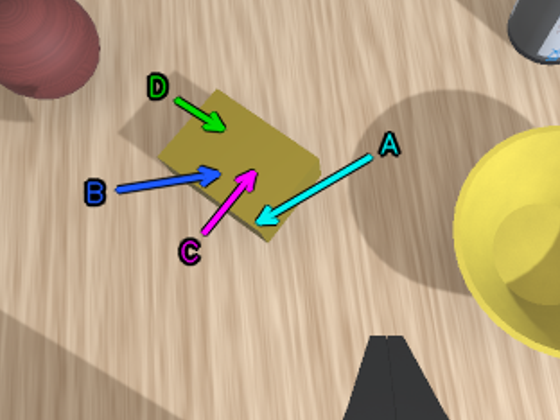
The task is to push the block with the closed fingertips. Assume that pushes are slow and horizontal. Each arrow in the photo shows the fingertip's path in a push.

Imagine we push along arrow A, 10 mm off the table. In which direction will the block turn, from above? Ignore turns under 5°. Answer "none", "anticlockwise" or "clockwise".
clockwise
